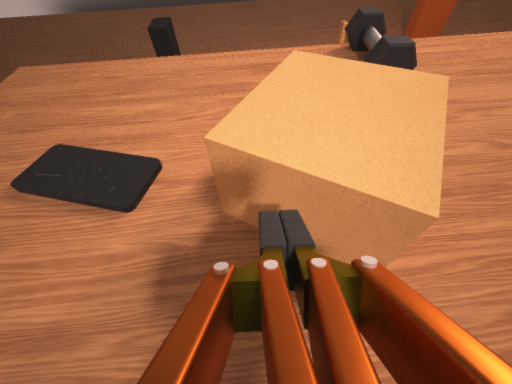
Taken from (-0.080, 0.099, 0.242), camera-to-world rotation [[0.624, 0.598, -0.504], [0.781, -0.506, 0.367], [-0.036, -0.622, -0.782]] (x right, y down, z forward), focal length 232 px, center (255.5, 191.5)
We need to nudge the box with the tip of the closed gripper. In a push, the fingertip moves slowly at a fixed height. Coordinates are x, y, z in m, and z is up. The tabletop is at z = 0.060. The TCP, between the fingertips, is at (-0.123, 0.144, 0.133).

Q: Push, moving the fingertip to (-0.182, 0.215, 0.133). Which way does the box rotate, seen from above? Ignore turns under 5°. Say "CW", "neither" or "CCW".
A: CW

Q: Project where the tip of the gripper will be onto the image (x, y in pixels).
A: (296, 125)

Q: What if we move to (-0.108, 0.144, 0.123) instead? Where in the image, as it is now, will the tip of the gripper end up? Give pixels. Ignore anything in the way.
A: (297, 257)

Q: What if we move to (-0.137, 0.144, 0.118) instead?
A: (263, 225)

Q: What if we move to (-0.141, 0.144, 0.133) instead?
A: (258, 208)

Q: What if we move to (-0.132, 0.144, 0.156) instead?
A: (268, 191)

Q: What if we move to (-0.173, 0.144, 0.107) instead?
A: (231, 199)

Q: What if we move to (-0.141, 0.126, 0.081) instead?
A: (240, 261)
